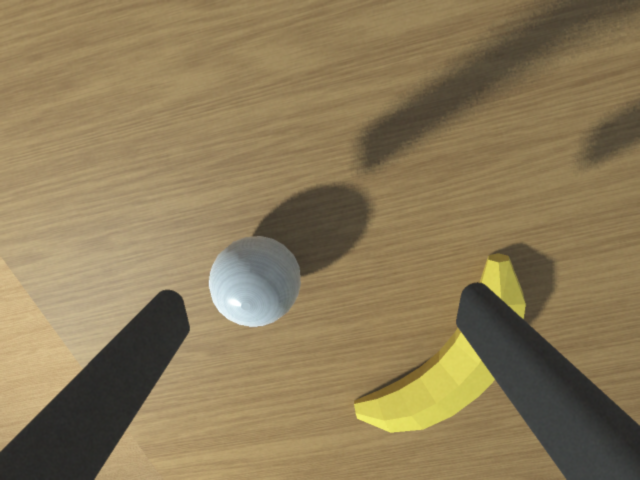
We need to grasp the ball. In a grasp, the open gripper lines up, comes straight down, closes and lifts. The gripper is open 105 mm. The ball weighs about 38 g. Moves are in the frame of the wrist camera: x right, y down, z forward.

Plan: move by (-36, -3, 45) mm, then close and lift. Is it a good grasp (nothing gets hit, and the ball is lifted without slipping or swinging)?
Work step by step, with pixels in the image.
Open fingertips: (161, 286) and (351, 281)
Their height above the table: 28 mm
Way in: clear.
The fingers overlap it by 22 mm from their tips.
Width at the pads: 48 mm
Once gripped, the pads press on it about 10° from head-on.
Weight: about 38 g
Center of mass: (256, 280), 1 mm horizontally from the middle of where it's gripped
The pads can hold that.
Answer: Yes
